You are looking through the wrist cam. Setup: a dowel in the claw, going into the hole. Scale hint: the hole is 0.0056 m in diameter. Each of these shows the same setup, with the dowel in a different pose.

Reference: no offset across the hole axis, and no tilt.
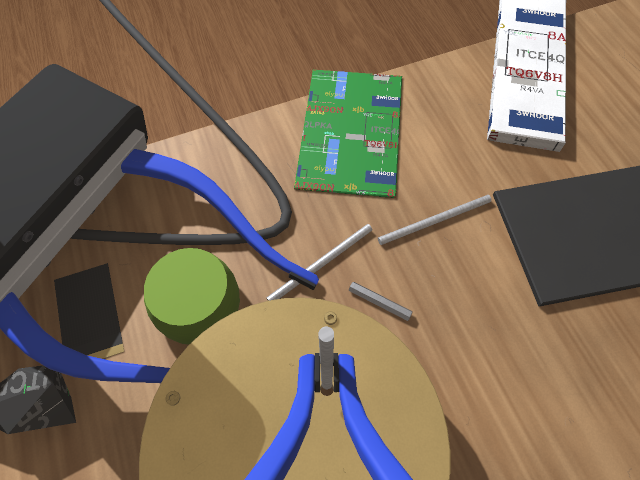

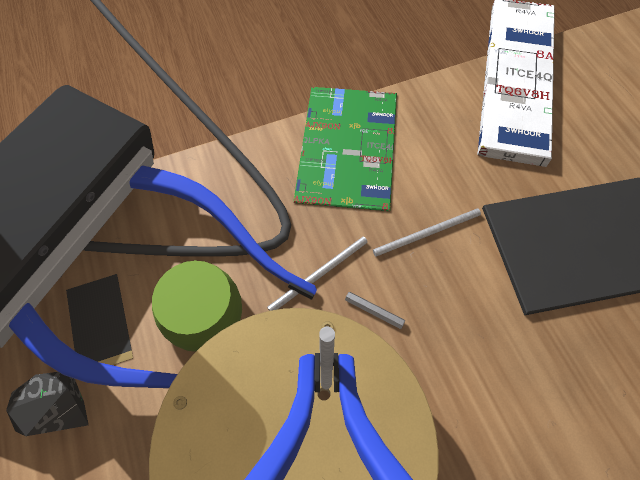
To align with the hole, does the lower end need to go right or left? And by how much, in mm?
Left, 1.1 mm

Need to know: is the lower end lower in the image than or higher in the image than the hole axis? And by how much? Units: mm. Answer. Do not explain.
Lower, 0.9 mm

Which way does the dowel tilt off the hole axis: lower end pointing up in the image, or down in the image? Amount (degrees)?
0°

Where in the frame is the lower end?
x=326, y=383

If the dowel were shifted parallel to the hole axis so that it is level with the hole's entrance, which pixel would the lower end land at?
x=326, y=395

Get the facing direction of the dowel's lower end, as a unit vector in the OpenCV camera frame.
[0.01, 0.45, 0.89]

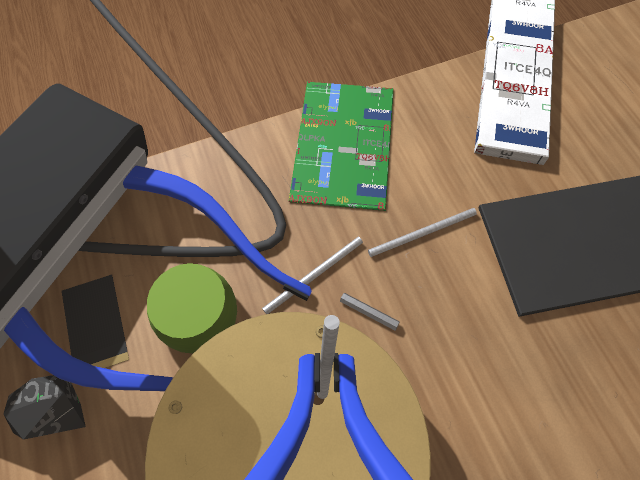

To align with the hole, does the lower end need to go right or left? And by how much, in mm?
Left, 2.3 mm

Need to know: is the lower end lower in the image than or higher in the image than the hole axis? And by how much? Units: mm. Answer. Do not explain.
Lower, 1.9 mm

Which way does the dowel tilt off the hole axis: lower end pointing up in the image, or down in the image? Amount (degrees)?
Down, 8°

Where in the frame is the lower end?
x=322, y=393

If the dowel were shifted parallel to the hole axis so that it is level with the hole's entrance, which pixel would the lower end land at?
x=323, y=403

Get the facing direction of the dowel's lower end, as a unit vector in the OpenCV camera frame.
[-0.03, 0.55, 0.84]

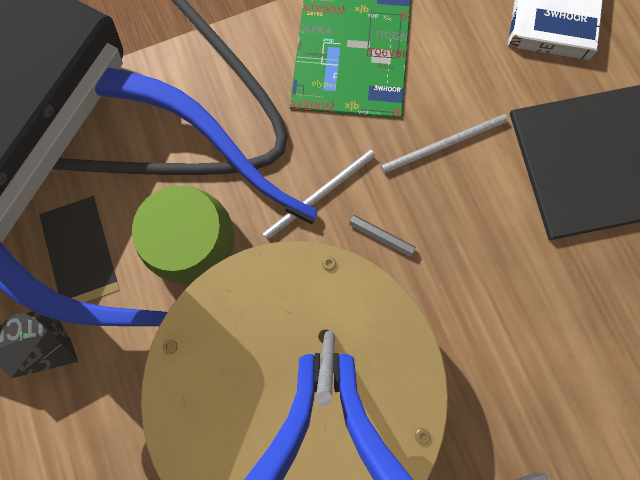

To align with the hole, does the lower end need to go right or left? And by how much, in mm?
Left, 1.7 mm

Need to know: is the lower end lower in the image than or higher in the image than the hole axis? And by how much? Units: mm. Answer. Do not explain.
Higher, 0.1 mm

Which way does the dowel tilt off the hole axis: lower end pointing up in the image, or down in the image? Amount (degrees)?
Up, 17°

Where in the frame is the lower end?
x=329, y=336

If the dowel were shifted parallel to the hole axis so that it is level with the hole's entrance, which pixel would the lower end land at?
x=329, y=336

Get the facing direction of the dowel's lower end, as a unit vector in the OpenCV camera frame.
[0.04, -0.06, 1.00]

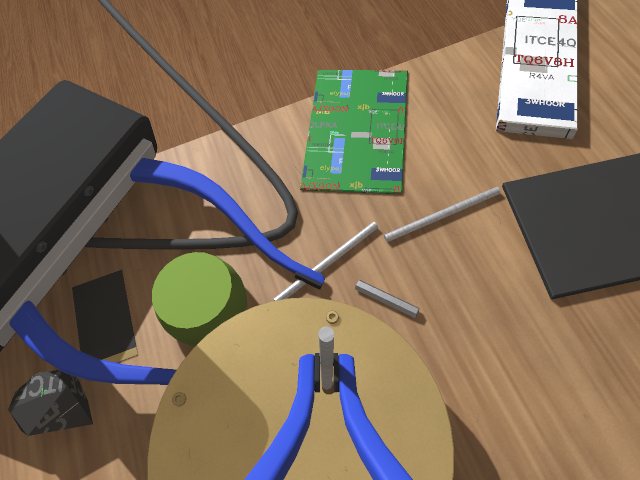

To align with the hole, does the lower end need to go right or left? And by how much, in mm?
0.0 mm

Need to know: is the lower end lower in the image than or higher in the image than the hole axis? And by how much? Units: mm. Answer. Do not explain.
Lower, 0.5 mm

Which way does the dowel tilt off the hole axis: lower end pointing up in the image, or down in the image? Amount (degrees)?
0°

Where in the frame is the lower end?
x=326, y=383

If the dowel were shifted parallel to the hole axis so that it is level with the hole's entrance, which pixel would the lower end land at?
x=329, y=388

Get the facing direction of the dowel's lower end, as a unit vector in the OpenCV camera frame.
[0.01, 0.45, 0.89]
